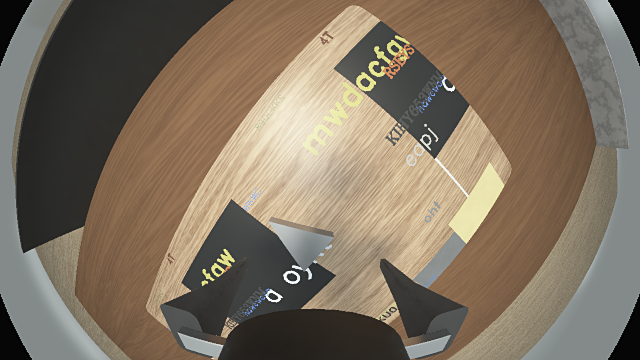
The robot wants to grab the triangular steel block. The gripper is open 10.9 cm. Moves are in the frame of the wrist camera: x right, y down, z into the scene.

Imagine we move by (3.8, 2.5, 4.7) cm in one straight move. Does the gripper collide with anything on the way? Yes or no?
No

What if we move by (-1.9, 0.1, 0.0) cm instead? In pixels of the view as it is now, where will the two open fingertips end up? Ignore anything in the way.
(229, 260) and (358, 265)

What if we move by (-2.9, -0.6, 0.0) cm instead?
(218, 252) and (346, 258)
